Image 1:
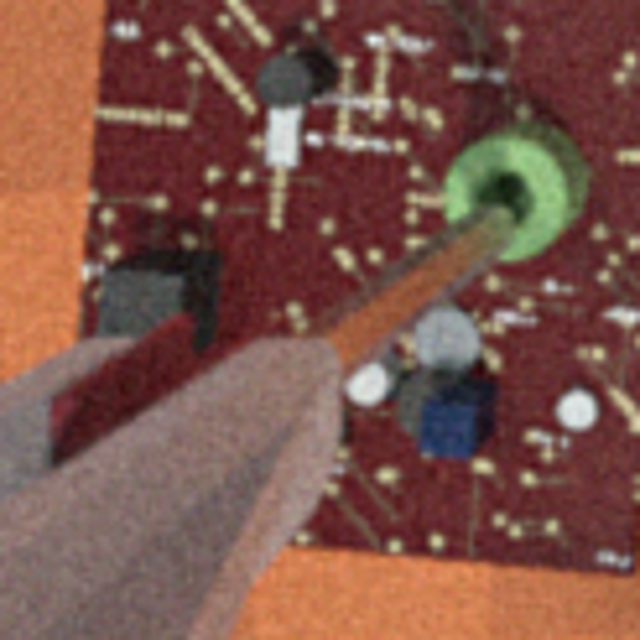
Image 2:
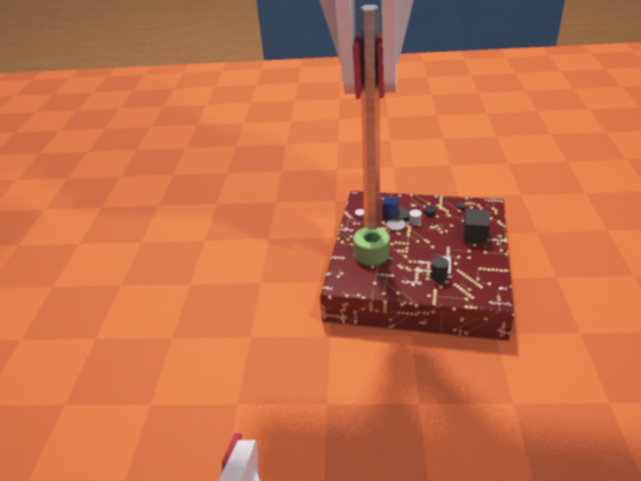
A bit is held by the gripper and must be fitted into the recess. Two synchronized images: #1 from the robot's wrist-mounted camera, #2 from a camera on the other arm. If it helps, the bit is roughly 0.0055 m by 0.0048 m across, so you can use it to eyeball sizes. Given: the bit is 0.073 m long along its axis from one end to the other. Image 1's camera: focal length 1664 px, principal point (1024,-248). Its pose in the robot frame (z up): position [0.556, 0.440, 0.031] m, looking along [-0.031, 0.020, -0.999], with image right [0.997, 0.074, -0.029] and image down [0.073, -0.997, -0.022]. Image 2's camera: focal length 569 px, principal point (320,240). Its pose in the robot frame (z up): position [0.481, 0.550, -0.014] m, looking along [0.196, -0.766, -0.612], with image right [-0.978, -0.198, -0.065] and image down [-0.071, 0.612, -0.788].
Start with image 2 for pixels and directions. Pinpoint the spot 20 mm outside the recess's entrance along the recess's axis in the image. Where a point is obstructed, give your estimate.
(370,187)
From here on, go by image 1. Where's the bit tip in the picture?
(492,228)
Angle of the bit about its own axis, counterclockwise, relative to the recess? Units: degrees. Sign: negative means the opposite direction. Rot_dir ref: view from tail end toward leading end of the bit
+6
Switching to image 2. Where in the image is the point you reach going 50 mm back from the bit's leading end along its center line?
(370,88)
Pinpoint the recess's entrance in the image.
(371,236)
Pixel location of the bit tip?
(372,226)
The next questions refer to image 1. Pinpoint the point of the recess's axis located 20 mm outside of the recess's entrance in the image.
(426,255)
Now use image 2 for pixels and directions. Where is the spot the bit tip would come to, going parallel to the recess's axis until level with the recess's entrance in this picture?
(372,233)
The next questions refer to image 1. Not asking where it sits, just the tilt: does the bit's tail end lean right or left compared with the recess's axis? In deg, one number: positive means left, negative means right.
0
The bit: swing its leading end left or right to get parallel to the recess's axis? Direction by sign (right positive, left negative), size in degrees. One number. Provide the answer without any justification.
0
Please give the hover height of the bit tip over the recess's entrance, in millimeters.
2.9 mm
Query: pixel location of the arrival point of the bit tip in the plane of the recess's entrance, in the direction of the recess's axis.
(502,220)
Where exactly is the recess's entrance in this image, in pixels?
(503,199)
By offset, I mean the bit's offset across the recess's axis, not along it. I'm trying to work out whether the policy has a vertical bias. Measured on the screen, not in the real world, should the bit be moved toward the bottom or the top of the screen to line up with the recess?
Top
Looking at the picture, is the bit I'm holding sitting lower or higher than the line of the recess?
lower
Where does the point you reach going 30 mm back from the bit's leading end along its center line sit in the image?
(361,327)
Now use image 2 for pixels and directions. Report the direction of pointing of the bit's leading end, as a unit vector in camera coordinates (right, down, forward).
[0.07, 0.79, 0.61]
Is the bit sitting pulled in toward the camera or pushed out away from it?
Pushed out away from the camera, 2.1 mm.
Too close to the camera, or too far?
Too far.
